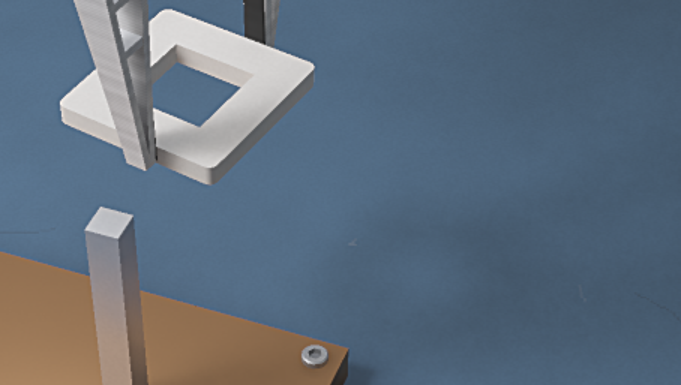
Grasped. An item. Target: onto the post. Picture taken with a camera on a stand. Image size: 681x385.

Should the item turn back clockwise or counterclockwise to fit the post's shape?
counterclockwise
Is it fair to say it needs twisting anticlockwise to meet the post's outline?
Yes
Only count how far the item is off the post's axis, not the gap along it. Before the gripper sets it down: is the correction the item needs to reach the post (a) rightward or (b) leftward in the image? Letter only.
b
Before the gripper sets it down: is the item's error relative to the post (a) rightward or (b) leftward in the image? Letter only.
a
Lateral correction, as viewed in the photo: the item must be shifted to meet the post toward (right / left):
Left
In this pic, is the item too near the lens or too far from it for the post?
Too far
